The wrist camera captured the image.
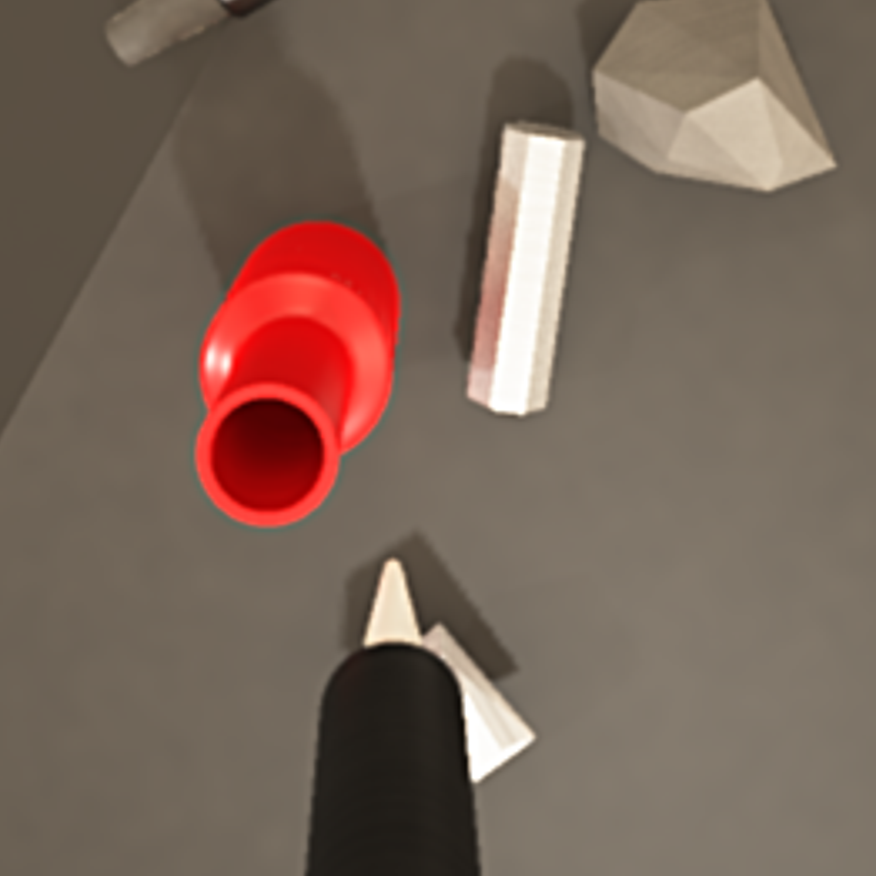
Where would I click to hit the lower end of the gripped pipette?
(392, 567)
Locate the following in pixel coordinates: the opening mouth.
(267, 454)
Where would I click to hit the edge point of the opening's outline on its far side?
(255, 512)
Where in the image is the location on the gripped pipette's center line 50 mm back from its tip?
(393, 796)
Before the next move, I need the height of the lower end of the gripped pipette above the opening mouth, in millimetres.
14 mm
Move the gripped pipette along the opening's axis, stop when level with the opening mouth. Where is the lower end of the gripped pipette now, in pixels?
(396, 524)
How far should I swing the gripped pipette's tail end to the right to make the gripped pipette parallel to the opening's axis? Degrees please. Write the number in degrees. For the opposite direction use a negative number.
-3
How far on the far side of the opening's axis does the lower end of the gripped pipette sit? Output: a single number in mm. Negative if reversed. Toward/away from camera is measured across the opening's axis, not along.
7
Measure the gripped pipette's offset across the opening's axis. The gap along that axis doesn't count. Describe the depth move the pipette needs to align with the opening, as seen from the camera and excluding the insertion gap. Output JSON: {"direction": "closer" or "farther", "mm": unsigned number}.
{"direction": "closer", "mm": 7}
